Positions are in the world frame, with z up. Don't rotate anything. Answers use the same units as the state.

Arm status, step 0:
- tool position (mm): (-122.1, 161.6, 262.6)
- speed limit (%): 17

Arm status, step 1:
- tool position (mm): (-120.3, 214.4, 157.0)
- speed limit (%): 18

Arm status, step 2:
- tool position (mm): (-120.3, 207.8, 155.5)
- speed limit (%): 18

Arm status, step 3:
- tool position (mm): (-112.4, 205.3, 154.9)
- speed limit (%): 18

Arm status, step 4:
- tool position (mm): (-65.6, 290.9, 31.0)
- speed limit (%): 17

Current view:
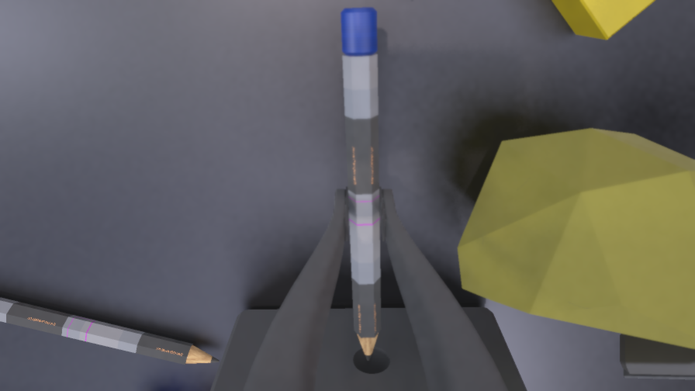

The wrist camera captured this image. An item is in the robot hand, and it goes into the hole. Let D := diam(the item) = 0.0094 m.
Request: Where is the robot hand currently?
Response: (-65.6, 290.9, 31.0)
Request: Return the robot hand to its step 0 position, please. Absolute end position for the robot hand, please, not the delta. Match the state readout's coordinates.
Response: (-122.1, 161.6, 262.6)
